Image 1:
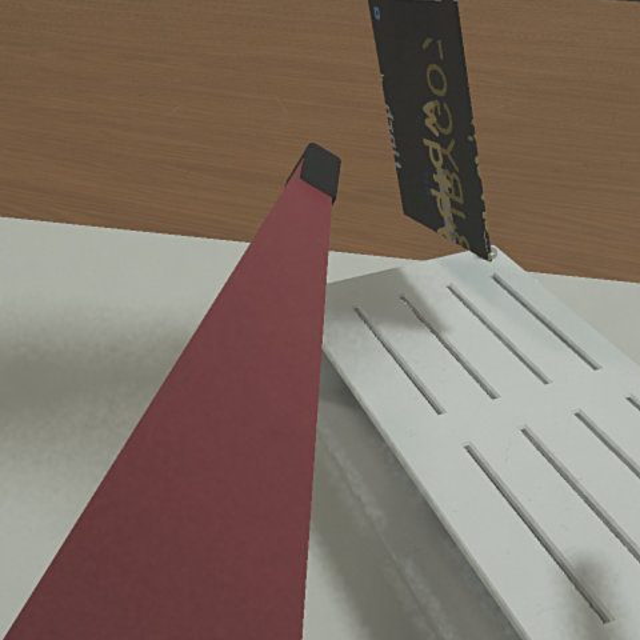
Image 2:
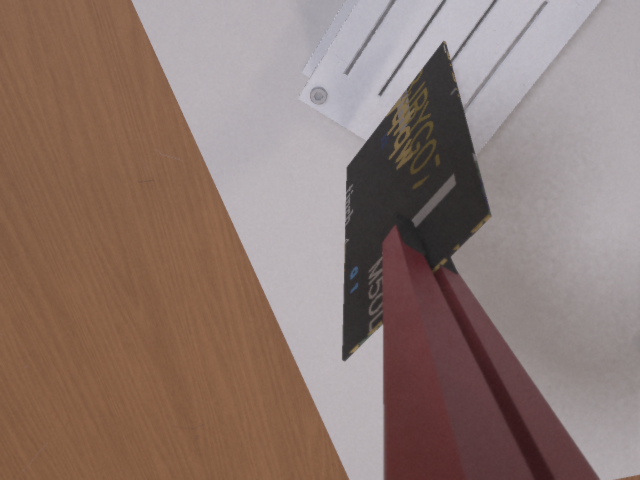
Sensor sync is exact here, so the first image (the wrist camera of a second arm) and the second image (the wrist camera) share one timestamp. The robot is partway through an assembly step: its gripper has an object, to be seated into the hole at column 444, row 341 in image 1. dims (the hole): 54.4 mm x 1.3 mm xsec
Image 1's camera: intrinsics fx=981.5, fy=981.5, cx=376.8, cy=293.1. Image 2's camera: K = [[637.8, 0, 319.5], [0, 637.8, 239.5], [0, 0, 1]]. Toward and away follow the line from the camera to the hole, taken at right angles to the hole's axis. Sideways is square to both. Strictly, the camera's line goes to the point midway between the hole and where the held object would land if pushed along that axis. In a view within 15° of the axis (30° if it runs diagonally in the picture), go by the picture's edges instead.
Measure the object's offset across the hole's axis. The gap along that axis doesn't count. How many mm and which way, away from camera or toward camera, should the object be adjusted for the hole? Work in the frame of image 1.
27 mm toward the camera.

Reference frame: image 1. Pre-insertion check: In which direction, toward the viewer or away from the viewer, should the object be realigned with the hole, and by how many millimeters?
Toward the viewer, 27 mm

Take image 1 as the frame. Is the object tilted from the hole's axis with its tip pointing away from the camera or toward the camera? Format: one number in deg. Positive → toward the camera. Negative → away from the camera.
7

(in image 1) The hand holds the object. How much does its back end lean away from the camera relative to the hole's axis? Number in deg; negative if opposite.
7
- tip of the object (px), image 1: (444, 236)
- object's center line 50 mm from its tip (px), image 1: (416, 51)
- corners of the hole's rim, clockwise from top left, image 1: (401, 297), (405, 296), (495, 394), (490, 395)
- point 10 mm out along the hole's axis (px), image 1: (444, 307)
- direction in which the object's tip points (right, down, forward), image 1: [0.17, 0.91, 0.37]
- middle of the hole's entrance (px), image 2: (460, 51)
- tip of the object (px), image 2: (392, 108)
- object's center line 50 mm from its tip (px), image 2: (400, 200)
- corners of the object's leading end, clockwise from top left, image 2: (440, 43), (443, 45), (350, 165), (348, 164)
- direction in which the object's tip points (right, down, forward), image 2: [0.05, -0.64, 0.77]
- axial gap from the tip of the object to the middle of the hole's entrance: 17 mm
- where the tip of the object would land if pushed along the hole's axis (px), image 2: (388, 93)
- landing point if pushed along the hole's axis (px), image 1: (444, 289)

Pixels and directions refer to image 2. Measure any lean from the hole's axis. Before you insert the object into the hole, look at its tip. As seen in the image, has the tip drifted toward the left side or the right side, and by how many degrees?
The right side, 6 degrees

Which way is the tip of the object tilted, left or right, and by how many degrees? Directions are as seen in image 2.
Right, 6 degrees

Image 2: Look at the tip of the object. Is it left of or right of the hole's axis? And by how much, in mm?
left, 27 mm

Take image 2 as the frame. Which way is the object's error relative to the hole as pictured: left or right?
Left

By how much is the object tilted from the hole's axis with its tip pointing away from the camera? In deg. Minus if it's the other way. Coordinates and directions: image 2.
-8
